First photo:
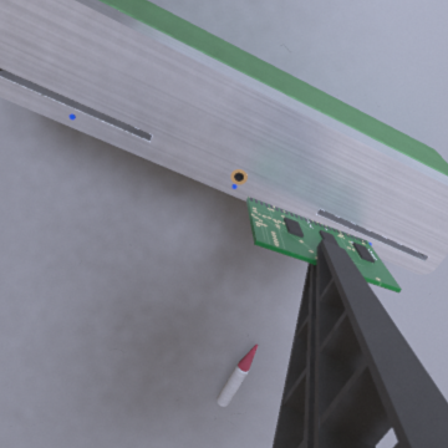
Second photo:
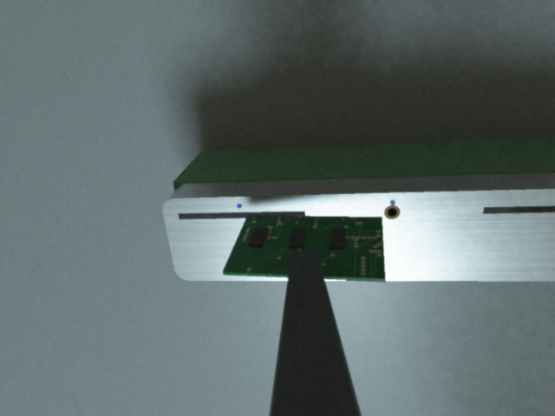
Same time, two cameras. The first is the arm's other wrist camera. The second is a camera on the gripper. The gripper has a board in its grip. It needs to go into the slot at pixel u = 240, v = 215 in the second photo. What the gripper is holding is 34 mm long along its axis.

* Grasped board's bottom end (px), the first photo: (309, 221)
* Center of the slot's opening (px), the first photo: (374, 236)
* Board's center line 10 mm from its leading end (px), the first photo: (315, 233)
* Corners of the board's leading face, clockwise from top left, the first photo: (249, 196), (366, 240), (364, 243), (247, 200)
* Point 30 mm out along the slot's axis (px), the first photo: (392, 282)
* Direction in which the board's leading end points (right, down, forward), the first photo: [-0.18, -0.38, 0.91]
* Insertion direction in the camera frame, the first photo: [-0.05, -0.45, 0.89]
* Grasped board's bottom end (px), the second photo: (312, 217)
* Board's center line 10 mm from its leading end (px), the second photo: (309, 232)
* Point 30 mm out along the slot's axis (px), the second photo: (224, 253)
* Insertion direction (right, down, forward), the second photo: [0.10, -0.42, 0.90]
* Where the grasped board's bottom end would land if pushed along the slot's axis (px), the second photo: (313, 209)
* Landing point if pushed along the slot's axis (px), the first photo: (308, 212)
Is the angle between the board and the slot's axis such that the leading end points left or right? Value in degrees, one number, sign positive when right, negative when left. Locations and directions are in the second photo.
3
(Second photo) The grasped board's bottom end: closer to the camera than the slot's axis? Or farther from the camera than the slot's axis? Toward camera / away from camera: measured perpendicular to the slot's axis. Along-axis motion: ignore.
Closer
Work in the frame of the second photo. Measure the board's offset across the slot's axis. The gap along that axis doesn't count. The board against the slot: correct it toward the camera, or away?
away
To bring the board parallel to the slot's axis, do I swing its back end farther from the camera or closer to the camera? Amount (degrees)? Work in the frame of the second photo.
8° closer
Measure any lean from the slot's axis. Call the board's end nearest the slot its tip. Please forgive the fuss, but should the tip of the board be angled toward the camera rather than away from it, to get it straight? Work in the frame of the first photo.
Yes
